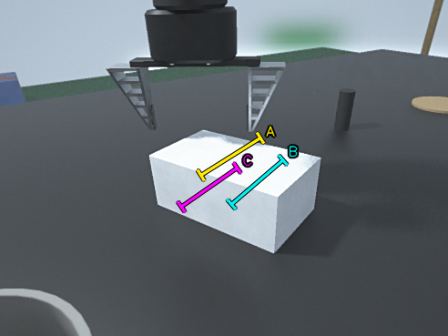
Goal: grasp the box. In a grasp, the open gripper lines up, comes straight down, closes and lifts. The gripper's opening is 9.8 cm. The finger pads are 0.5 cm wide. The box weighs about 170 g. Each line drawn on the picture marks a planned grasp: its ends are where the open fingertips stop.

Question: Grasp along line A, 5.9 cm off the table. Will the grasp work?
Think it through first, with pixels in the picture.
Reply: Open fingertips: (200, 175) and (260, 138)
Way in: clear.
Between the pads: nothing. They close 0.2 cm short of it.
Answer: No.
